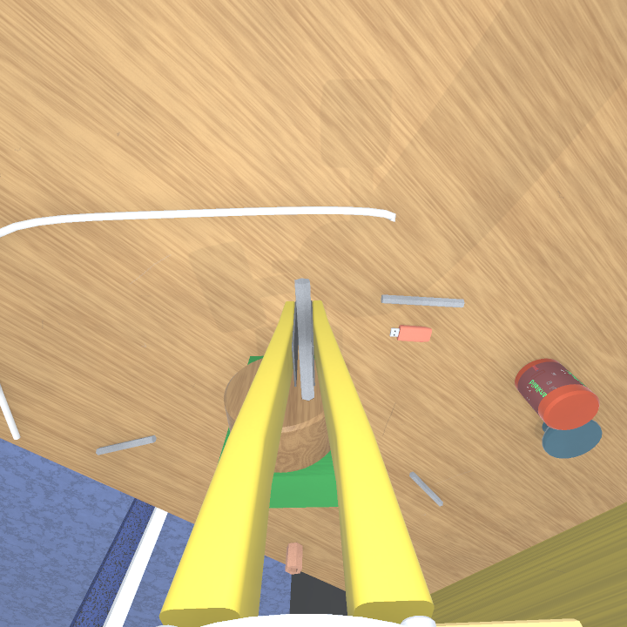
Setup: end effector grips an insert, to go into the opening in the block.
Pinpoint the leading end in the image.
[307, 395]
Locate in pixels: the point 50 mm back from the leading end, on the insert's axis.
[303, 315]
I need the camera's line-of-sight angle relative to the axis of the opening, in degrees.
48°
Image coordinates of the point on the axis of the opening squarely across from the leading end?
[307, 378]
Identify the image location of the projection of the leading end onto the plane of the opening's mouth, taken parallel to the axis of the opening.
[308, 414]
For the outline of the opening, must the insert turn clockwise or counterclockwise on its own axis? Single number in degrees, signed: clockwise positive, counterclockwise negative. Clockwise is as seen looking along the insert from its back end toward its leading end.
8
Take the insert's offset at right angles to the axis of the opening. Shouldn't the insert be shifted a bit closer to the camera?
No
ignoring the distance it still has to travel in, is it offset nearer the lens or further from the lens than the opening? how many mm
nearer the lens, 15.4 mm
